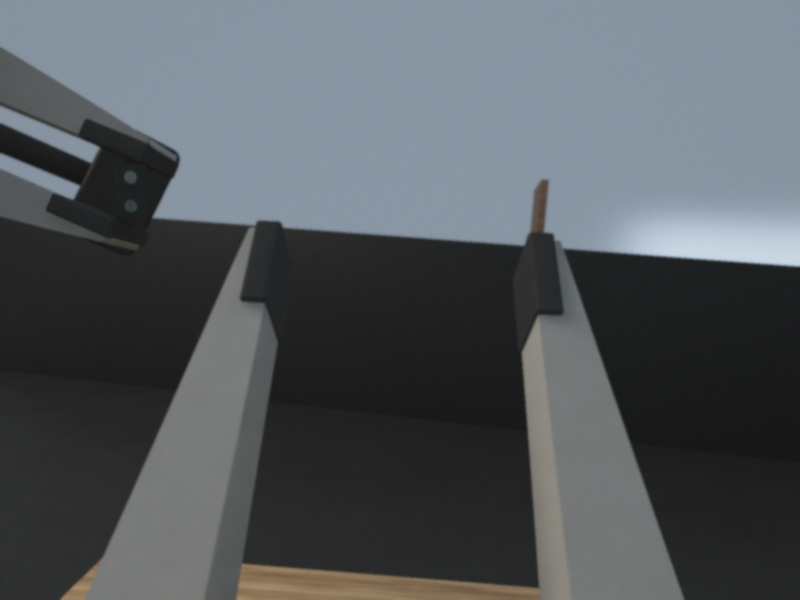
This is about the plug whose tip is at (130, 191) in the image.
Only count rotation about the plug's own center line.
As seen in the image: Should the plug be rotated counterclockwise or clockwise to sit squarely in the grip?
Clockwise
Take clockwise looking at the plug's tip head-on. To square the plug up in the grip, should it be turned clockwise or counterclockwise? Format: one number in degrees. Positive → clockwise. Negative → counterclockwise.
22
